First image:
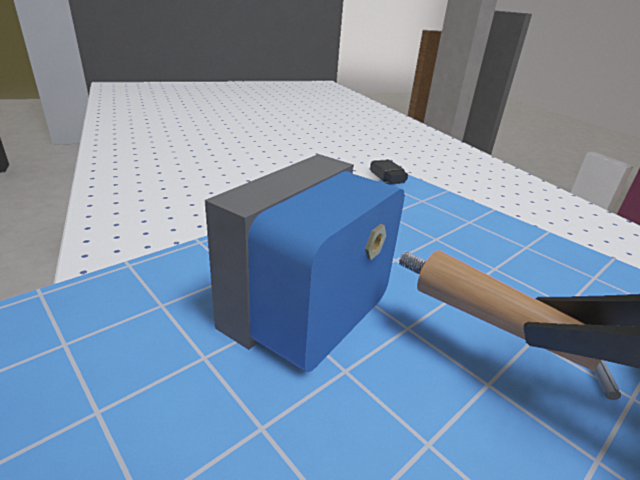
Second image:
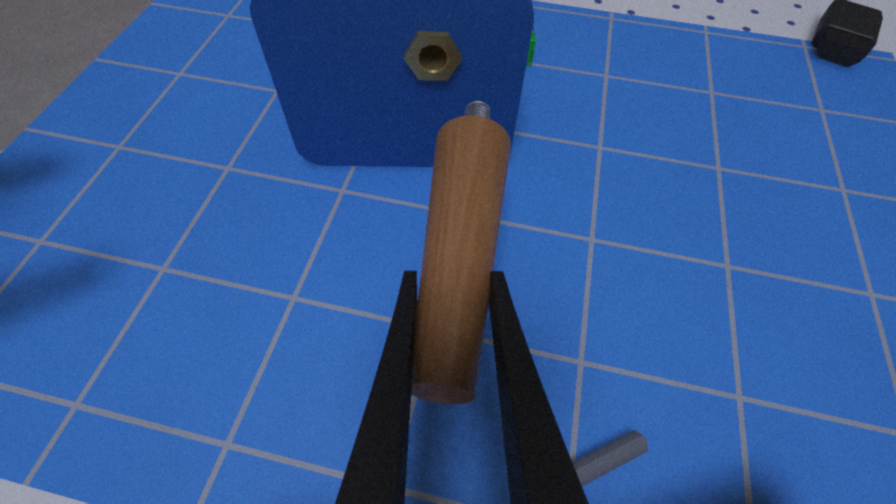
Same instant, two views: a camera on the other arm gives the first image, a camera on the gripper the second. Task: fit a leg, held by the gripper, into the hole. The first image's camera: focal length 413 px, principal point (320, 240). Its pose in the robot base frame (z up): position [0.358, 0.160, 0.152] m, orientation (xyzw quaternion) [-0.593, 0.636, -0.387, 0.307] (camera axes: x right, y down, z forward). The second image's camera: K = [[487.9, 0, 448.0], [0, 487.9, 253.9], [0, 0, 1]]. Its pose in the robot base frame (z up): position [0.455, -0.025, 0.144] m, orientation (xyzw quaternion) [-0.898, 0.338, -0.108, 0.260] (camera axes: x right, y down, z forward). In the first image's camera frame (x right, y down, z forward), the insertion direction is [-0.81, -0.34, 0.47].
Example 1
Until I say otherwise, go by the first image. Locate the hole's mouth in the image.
(377, 242)
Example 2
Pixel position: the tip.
(402, 258)
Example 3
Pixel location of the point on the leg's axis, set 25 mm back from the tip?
(439, 275)
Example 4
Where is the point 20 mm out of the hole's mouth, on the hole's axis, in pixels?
(409, 255)
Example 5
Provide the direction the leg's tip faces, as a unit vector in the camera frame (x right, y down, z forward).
[-0.74, -0.39, 0.55]
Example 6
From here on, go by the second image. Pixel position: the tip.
(477, 110)
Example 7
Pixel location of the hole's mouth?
(432, 59)
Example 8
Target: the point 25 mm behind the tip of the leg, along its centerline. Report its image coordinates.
(471, 157)
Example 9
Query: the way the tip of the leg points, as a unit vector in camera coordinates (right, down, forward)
[0.12, -0.83, 0.54]
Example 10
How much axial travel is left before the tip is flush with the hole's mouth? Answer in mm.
10.7 mm
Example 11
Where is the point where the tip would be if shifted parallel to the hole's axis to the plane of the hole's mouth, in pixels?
(476, 92)
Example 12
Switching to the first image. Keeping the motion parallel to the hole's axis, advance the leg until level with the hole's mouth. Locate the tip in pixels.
(387, 251)
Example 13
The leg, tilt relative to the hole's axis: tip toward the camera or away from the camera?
Away
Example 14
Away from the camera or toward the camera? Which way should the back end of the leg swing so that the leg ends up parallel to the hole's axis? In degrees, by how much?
5.9° away
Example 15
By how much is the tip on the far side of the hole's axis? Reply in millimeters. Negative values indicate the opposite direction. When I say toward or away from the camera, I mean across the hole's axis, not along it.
+22.5
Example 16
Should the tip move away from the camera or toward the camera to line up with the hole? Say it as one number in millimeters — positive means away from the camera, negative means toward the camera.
-22.5
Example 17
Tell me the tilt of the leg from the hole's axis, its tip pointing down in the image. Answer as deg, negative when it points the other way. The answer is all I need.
-3.8
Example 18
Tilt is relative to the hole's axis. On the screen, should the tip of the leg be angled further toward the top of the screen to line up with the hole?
No
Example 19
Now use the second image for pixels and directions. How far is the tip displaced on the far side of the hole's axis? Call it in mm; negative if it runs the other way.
+15.4
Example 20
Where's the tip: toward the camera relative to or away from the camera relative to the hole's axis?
Away
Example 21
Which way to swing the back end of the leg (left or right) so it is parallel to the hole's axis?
Right
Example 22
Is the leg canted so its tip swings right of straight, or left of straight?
Right
